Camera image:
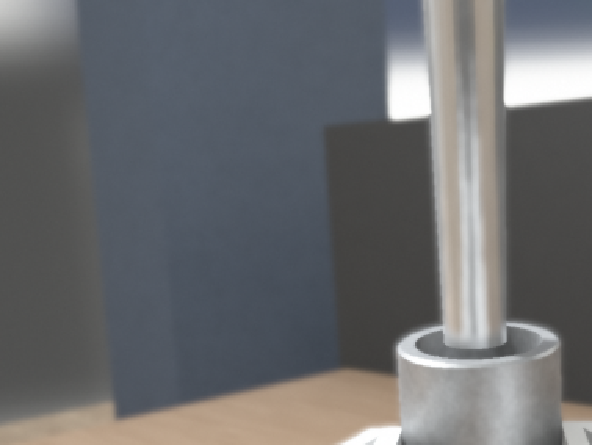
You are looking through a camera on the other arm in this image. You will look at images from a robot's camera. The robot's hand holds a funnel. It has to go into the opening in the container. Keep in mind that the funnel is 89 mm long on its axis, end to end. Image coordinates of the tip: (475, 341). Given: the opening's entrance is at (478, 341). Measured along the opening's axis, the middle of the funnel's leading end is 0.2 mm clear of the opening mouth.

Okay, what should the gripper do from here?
It's lined up and straight, so guide it straight in.
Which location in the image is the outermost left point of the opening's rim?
(414, 343)
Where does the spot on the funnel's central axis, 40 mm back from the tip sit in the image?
(464, 33)
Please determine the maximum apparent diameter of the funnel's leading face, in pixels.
63 px
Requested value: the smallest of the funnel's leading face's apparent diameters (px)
16 px
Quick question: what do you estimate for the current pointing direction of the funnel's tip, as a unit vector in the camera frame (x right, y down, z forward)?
[0.02, 0.98, 0.20]
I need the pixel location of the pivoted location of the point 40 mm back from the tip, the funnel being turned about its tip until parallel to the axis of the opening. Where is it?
(464, 33)
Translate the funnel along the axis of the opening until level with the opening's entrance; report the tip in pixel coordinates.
(475, 342)
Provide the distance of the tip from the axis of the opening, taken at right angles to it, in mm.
1 mm
